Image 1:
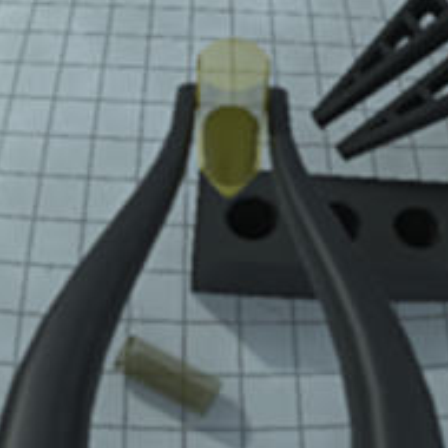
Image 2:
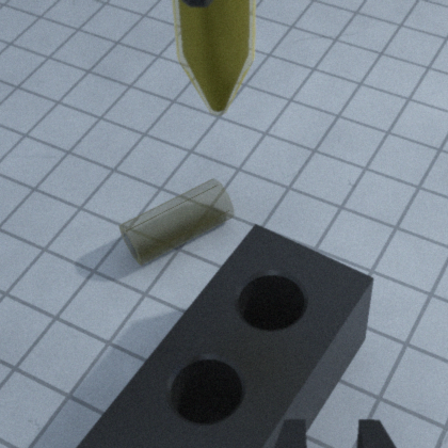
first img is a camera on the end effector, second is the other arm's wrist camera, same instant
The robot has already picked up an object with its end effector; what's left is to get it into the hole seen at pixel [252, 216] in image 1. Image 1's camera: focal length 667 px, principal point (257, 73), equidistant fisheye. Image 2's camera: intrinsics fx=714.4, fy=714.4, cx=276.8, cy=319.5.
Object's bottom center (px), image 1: (228, 191)
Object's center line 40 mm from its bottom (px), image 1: (232, 85)
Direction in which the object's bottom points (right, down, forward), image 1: [-0.05, 0.69, 0.73]
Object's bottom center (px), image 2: (218, 109)
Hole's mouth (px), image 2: (271, 300)
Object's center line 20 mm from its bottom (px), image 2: (214, 22)
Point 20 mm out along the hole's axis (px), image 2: (267, 249)
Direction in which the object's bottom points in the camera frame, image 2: [-0.04, 0.56, 0.83]
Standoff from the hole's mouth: 44 mm
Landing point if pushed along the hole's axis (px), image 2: (235, 244)
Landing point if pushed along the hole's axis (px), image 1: (218, 262)

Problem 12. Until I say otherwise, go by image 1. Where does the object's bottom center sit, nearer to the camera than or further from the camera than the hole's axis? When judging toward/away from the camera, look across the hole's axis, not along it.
Nearer

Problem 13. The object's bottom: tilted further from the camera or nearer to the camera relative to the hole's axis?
Nearer

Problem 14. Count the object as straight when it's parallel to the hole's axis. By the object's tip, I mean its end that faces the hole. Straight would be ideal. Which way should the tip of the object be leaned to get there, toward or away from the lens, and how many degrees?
Away from the lens, 2°

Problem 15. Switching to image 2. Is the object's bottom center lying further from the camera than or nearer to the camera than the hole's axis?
Further

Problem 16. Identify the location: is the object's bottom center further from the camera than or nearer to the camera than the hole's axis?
Further
